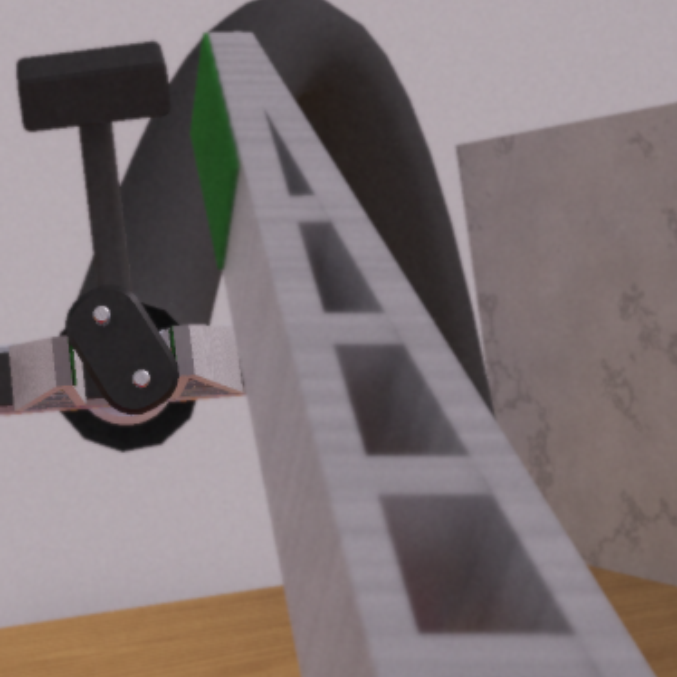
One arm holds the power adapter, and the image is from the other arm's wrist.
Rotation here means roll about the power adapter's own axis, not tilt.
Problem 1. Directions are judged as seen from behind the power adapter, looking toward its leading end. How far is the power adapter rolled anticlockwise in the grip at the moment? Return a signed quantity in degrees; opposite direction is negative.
-26
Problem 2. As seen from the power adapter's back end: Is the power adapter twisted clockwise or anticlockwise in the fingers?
clockwise
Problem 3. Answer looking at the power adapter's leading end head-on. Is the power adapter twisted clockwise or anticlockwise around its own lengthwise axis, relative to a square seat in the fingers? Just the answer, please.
anticlockwise
